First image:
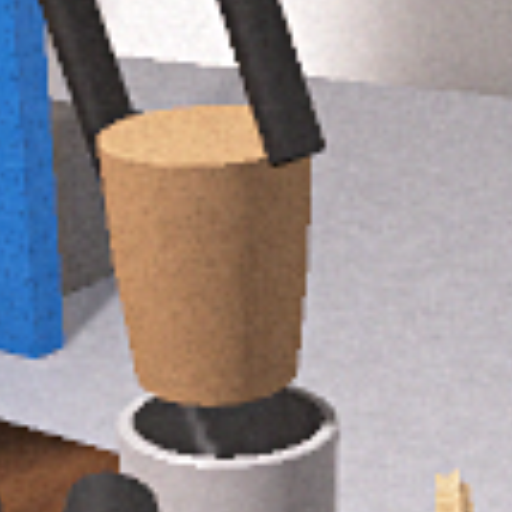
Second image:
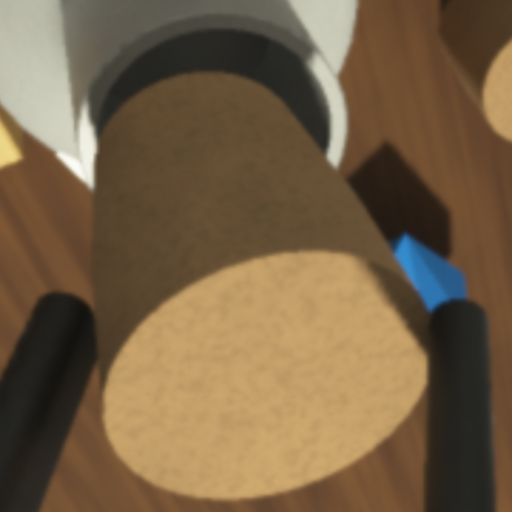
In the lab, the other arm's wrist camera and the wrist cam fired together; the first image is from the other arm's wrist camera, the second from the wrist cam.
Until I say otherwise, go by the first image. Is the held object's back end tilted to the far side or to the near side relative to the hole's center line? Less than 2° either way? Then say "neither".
Near side
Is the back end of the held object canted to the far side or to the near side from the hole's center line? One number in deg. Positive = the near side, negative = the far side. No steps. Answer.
+3
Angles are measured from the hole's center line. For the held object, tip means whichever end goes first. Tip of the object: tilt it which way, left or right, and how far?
2° to the left
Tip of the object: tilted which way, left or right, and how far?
2° to the right
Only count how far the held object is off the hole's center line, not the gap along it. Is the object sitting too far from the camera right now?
Yes
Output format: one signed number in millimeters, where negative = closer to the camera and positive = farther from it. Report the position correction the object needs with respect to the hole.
-3
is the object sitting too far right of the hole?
no
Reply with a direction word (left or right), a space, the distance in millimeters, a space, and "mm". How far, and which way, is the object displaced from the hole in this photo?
left 2 mm
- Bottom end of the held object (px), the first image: (217, 369)
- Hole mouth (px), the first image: (228, 417)
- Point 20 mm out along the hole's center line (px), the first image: (226, 308)
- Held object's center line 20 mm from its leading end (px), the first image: (211, 261)
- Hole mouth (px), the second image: (218, 140)
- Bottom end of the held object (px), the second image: (201, 166)
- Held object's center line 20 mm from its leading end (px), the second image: (233, 256)
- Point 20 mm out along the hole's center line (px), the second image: (245, 214)
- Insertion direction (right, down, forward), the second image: [-0.32, -0.55, 0.77]
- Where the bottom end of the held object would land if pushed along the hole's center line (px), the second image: (193, 139)
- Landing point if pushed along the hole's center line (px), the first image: (218, 411)
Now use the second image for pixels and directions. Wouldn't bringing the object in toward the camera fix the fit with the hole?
No
